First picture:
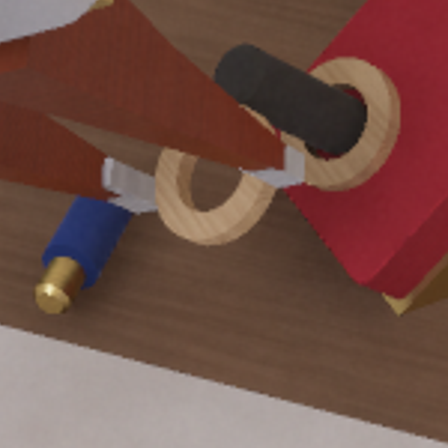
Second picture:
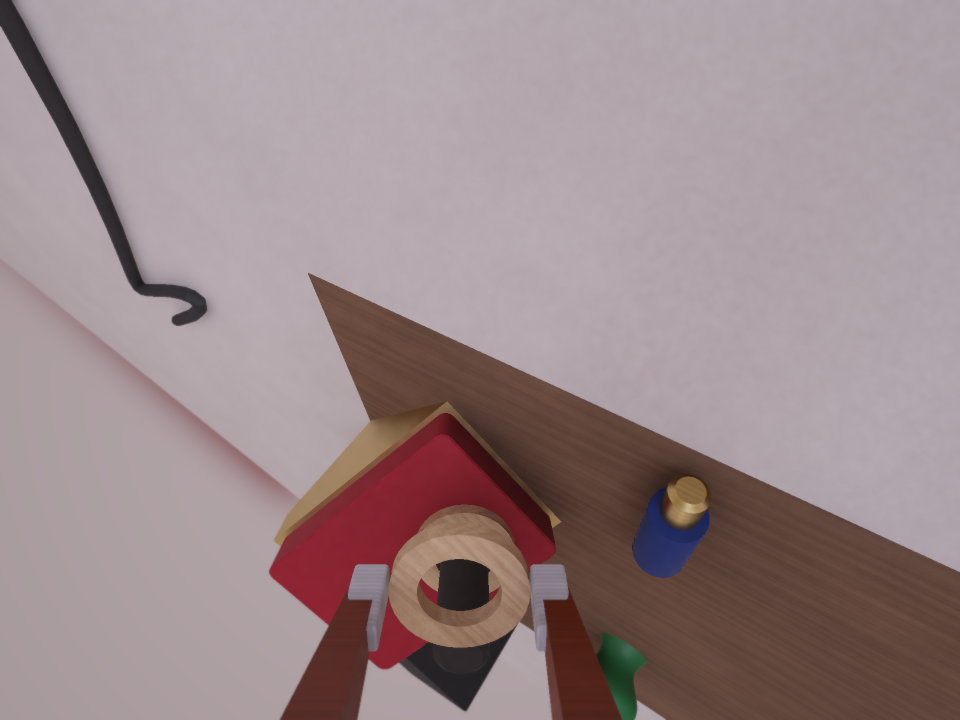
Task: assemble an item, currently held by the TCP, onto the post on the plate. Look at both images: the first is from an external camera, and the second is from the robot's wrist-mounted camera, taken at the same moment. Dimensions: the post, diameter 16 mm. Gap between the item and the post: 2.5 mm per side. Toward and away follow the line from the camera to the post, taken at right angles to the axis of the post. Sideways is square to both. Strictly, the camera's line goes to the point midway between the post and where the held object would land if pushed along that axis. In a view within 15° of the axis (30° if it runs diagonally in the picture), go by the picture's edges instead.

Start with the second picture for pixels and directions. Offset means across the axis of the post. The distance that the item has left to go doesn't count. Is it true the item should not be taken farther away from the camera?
No

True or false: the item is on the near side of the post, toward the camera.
True

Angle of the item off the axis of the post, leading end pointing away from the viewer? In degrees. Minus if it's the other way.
-2

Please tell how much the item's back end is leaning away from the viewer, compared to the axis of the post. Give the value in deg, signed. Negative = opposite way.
2

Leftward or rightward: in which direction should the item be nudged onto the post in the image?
Rightward

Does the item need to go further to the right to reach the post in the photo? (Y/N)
Y

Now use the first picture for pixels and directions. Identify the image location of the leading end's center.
[223, 176]

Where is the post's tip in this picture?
[233, 72]

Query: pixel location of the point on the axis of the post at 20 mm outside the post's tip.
[182, 47]

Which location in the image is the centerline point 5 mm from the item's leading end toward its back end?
[211, 170]

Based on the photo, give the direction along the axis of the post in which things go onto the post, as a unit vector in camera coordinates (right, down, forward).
[0.65, 0.23, 0.72]

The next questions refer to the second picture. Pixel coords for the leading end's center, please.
[460, 578]

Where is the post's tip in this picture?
[461, 657]

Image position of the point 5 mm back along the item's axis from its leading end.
[459, 592]

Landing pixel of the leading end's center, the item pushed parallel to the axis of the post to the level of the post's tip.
[460, 574]

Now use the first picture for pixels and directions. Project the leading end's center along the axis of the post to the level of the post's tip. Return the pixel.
[227, 178]
